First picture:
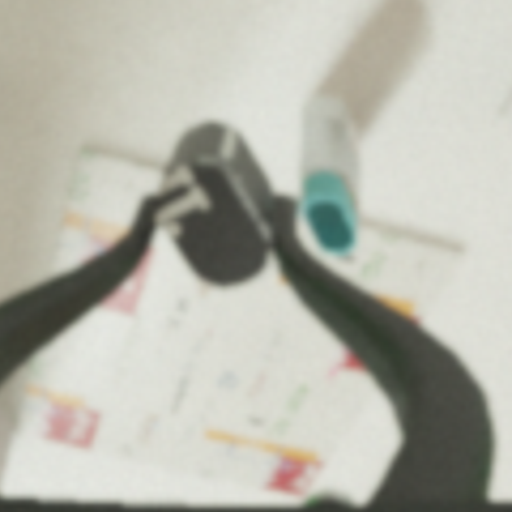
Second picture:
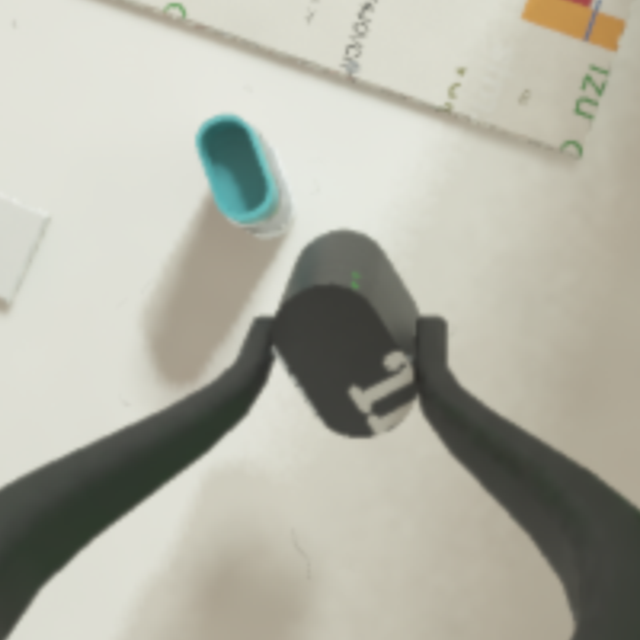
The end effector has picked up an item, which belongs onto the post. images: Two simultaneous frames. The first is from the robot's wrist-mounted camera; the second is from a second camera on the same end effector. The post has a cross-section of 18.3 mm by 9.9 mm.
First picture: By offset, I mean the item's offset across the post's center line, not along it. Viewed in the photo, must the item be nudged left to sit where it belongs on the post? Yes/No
No
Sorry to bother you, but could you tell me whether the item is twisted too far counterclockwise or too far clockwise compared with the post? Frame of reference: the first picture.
Counterclockwise
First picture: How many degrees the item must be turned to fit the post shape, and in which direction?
9° clockwise
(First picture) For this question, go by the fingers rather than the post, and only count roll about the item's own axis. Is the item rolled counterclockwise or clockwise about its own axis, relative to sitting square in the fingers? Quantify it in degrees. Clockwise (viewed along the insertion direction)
Counterclockwise, 29°
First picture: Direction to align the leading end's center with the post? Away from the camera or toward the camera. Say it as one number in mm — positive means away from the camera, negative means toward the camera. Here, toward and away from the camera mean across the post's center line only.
21
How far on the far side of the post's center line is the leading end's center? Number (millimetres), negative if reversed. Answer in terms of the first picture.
-21
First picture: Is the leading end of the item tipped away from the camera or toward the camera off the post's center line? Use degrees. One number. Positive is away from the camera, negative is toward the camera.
21
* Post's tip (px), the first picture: [330, 226]
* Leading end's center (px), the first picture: [223, 176]
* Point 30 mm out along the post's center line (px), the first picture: [329, 331]
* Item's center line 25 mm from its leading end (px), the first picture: [213, 224]
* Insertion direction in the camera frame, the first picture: [0.03, -0.64, 0.77]
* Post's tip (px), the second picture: [233, 166]
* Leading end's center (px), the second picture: [357, 298]
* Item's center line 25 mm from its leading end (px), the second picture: [345, 359]
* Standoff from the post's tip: 10 mm
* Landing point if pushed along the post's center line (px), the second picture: [360, 299]
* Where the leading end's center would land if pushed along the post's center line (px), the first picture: [228, 144]
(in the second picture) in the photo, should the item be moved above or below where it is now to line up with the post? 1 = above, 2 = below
1
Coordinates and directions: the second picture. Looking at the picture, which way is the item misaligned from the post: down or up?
Down
